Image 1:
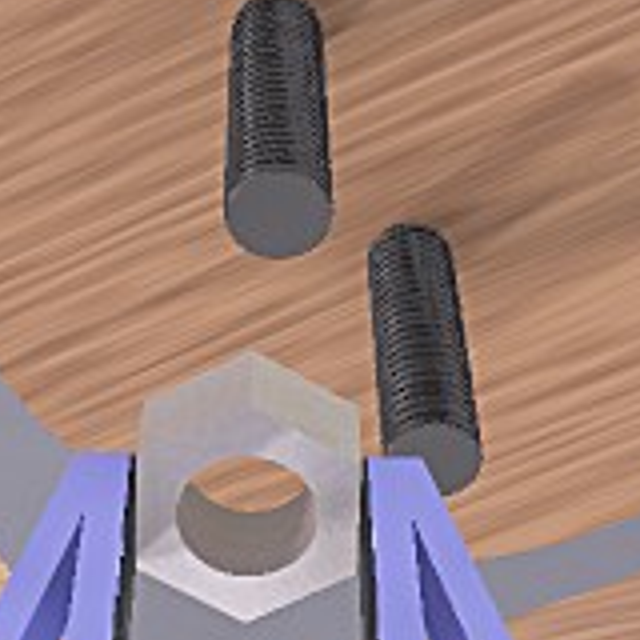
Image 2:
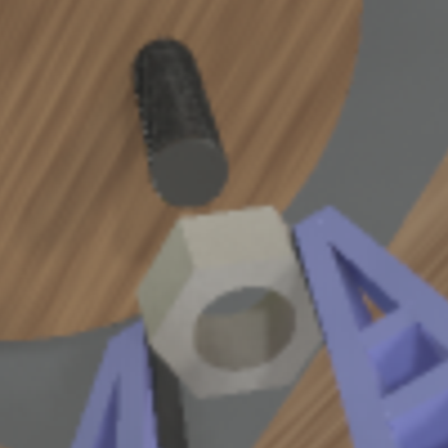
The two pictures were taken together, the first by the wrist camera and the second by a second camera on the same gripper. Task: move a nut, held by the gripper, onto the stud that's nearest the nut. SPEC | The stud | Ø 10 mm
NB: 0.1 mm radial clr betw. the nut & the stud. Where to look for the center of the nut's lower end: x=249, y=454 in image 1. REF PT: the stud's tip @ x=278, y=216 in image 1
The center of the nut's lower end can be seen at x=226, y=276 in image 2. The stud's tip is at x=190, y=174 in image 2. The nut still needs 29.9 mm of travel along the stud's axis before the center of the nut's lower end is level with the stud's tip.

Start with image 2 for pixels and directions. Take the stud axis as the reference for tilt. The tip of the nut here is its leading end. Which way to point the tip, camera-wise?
Away from the camera.

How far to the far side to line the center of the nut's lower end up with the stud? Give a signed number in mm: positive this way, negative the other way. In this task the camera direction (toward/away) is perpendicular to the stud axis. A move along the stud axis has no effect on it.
2.9

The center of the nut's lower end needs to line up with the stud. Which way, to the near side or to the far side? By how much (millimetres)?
far side, 2.9 mm

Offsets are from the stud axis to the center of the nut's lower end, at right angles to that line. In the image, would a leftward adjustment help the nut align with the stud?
Yes

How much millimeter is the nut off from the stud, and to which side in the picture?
1.3 mm to the right

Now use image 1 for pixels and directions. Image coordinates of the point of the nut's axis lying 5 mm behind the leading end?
x=248, y=490

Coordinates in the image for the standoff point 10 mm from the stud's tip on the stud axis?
x=278, y=280

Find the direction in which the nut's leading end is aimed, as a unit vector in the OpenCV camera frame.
[0.03, -0.42, 0.91]

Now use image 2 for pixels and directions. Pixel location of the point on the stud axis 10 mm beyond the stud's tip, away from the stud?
x=198, y=212

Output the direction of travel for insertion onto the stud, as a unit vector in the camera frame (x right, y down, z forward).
[0.09, -0.48, 0.87]

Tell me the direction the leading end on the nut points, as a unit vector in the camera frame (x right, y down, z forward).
[-0.01, -0.57, 0.82]

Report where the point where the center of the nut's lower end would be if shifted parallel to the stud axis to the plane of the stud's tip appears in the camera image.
x=195, y=151

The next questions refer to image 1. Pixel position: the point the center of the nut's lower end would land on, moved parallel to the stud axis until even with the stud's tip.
x=253, y=237

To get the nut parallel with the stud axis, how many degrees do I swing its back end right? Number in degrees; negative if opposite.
1

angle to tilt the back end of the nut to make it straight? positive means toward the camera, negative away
-9°

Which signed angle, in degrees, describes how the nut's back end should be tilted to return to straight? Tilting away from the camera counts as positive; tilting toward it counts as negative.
+9°
